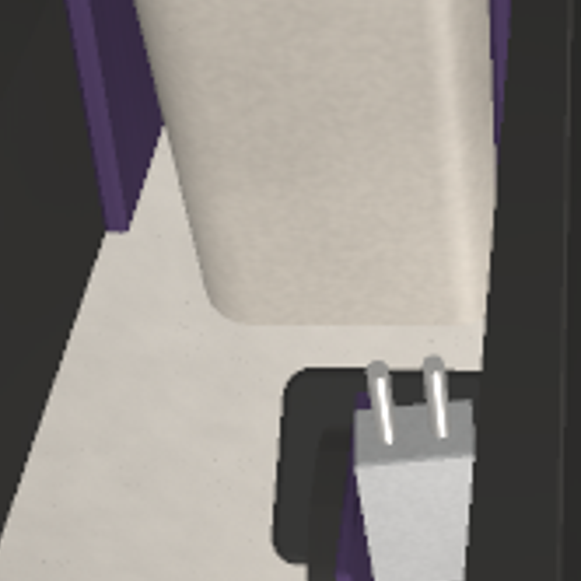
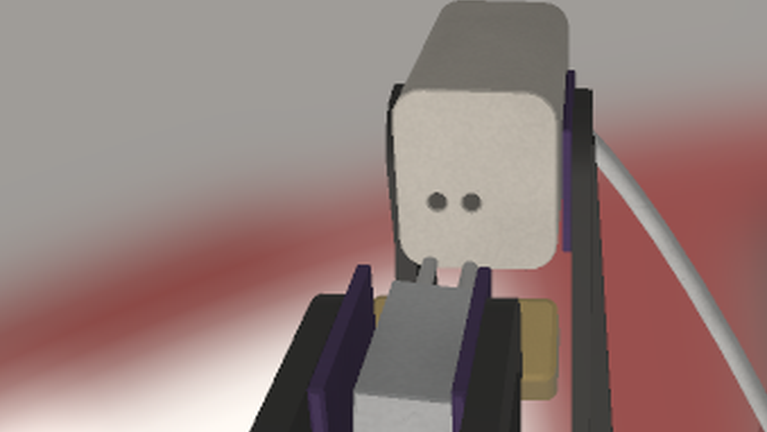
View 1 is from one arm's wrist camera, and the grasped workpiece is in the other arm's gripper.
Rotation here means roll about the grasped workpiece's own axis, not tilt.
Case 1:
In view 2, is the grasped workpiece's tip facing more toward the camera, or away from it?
away

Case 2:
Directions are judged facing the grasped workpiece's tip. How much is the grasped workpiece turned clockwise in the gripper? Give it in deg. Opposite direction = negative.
-6

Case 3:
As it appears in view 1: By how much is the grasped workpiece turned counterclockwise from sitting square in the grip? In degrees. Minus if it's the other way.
+6
